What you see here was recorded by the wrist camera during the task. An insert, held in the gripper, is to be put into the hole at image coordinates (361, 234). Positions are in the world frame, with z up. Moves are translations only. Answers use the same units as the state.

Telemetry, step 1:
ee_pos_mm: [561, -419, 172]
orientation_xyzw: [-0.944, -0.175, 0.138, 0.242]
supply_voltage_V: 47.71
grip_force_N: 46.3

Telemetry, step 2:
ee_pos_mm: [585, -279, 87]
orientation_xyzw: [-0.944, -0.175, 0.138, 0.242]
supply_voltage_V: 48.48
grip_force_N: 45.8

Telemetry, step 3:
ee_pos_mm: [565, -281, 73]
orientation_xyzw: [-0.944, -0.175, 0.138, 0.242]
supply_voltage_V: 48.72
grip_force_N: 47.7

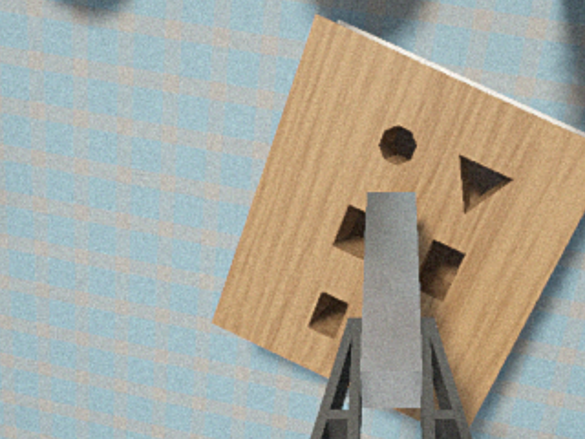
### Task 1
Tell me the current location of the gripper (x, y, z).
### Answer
[565, -281, 73]
